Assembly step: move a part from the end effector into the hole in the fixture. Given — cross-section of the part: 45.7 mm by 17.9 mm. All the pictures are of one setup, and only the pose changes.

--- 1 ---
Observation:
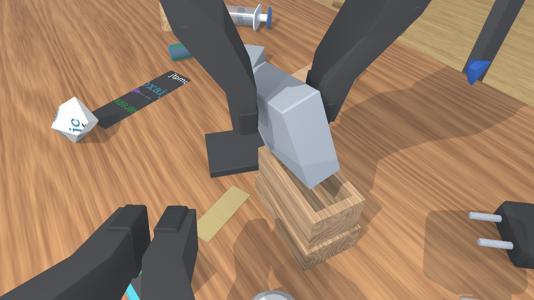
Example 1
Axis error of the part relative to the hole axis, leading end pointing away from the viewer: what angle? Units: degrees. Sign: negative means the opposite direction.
0
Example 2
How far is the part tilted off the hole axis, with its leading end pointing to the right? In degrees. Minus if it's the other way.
+19
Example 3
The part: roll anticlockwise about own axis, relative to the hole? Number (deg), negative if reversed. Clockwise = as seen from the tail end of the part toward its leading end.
+2
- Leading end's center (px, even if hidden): (299, 157)
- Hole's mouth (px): (307, 171)
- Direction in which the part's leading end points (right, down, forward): [0.32, 0.72, 0.62]

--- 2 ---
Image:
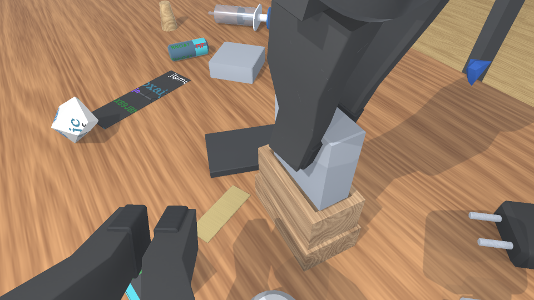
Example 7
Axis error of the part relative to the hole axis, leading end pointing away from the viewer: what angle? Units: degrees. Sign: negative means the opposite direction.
0
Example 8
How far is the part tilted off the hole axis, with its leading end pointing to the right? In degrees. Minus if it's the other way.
0
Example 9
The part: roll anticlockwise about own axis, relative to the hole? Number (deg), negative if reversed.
+2
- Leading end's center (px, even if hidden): (308, 175)
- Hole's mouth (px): (307, 171)
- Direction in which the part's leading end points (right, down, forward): [0.00, 0.71, 0.70]

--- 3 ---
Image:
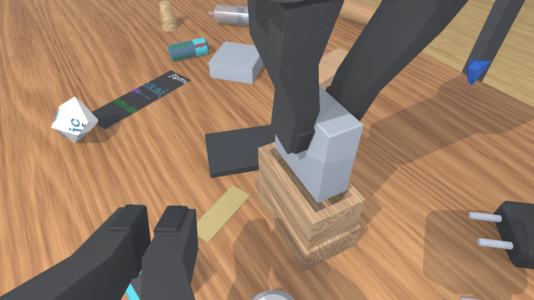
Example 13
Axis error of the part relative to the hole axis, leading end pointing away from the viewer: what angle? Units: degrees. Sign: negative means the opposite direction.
0
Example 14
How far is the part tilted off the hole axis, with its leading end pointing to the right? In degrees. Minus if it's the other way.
0
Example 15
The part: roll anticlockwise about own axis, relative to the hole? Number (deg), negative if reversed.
0
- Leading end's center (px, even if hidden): (308, 168)
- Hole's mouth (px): (307, 171)
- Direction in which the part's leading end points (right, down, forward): [0.00, 0.71, 0.70]

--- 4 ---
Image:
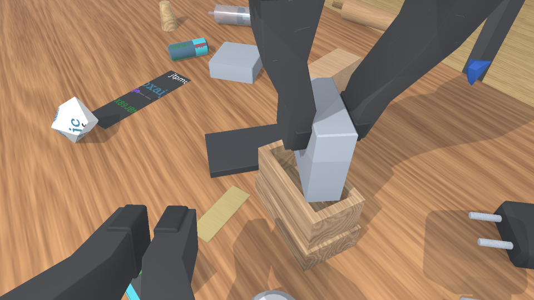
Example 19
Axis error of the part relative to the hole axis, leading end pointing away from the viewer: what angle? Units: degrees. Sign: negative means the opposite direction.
-1
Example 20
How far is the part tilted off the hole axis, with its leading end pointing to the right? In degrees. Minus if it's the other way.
-1
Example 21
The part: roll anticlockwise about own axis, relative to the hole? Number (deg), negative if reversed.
-22
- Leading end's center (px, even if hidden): (313, 169)
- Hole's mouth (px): (307, 171)
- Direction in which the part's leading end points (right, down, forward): [-0.02, 0.72, 0.69]
